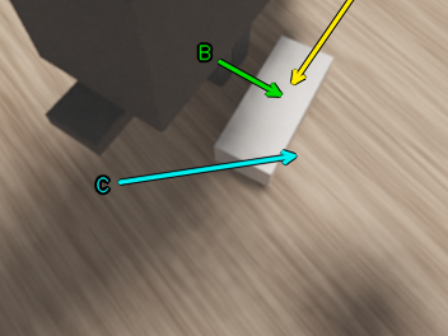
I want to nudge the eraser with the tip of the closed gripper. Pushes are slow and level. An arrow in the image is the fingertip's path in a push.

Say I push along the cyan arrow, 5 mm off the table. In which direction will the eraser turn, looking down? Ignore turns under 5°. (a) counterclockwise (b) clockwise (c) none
a
